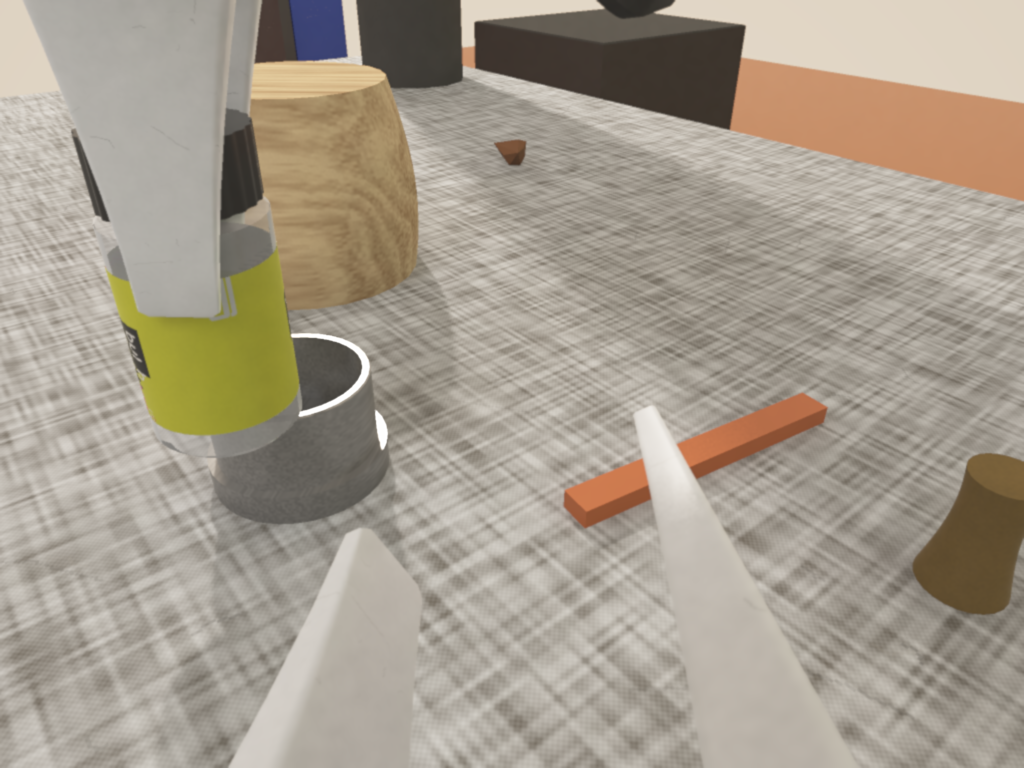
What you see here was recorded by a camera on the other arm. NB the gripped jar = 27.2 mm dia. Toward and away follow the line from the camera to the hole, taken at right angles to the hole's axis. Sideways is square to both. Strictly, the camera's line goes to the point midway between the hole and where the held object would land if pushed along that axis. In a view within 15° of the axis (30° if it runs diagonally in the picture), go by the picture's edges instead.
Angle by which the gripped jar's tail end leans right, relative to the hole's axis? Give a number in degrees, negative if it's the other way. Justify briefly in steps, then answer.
Lower end at (231, 421)
20 mm back along its center line: (211, 330)
If it were straight, that would be at (210, 330)
The difference has a component of 1.2 px right
At about 5.93 px/mm, that's 1.2 / 5.93 = 0.2 mm
Its tail end leans asin(0.2 / 20) = 1° that way, so its lower end points left
Answer: +1
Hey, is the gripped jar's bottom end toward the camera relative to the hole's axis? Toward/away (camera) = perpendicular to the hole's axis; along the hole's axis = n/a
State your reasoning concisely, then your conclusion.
Lower end at (231, 421), hole at (286, 373)
Gap along the axis ≈ 1.4 mm
Pushed straight in, it lands at (233, 426)
Its miss has a component of 42.5 px toward the camera
Scale that way ≈ 2.54 px/mm
Offset = 42.5 / 2.54 = 16.7 mm
Answer: yes
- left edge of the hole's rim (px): (207, 387)
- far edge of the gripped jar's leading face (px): (227, 390)
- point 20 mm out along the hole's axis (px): (271, 289)
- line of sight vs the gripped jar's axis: 57°
